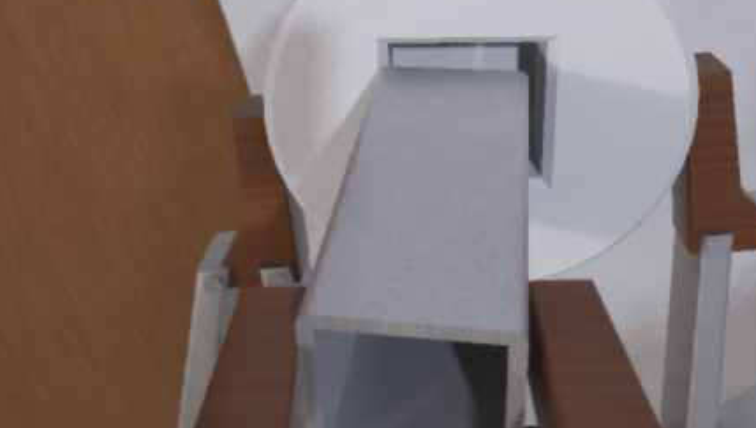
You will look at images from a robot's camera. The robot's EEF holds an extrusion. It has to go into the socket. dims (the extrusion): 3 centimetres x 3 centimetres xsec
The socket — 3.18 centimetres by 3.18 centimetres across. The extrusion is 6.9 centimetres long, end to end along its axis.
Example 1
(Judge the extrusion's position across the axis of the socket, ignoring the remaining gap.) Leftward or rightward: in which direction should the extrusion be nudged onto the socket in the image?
Rightward

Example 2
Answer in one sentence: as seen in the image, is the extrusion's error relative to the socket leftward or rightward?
Its error is leftward.

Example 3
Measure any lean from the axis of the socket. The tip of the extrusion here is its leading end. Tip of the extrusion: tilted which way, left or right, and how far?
6° to the right

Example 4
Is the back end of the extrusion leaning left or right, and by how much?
Left, 6°

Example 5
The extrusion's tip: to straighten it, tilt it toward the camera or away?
Away, by 2°.

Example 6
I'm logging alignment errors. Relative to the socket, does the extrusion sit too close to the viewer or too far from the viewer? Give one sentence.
It sits too far from the viewer.

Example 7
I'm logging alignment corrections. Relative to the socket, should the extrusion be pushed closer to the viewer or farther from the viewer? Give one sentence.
It should be pushed closer to the viewer.

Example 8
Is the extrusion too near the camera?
No
